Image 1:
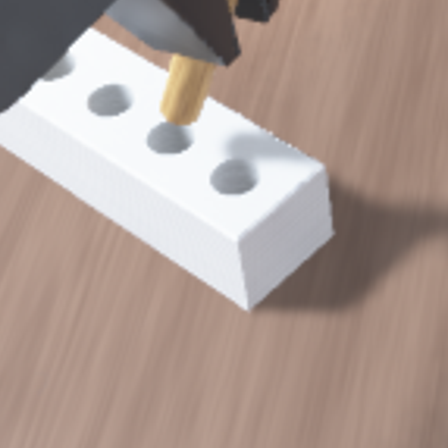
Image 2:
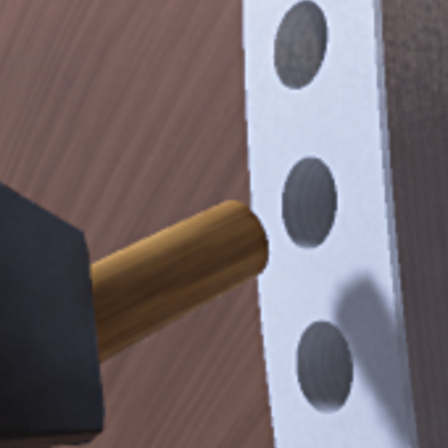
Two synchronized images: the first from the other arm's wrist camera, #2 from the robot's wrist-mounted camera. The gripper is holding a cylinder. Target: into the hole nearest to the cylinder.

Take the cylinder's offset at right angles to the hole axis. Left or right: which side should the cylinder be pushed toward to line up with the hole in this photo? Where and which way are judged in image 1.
left

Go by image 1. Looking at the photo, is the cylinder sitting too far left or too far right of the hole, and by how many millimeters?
Too far right, 2.5 mm

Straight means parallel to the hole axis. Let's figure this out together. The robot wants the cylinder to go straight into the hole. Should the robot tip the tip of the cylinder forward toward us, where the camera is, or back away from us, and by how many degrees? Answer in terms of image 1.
Forward toward us, 13 degrees.

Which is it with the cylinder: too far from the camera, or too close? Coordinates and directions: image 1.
Too close to the camera, 2.5 mm.

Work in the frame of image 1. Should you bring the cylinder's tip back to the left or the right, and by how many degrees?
The right, 16°

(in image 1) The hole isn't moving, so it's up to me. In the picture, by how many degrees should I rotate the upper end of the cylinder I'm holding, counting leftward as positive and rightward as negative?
16°
